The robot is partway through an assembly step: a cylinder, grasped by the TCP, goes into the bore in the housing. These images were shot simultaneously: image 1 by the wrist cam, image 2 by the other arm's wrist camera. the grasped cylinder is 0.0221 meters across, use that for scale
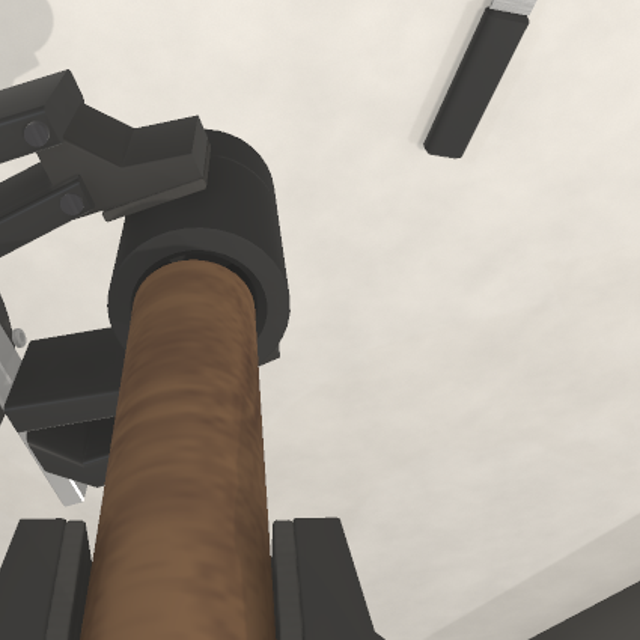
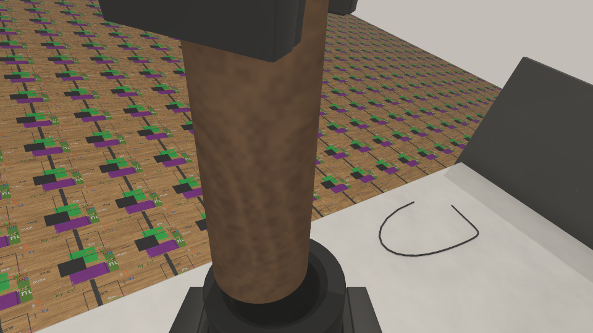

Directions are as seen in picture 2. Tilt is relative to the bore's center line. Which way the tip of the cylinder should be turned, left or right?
It should be turned to the right.
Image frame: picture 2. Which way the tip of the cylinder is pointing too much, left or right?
It points too much to the left.
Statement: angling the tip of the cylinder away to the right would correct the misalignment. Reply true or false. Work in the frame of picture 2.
true
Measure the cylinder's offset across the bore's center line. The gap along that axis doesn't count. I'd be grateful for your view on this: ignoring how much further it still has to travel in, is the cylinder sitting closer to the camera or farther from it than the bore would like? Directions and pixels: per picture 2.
farther
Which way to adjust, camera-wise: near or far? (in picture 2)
Near.
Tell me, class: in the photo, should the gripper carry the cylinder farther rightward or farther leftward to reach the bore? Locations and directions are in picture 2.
It should carry it farther rightward.
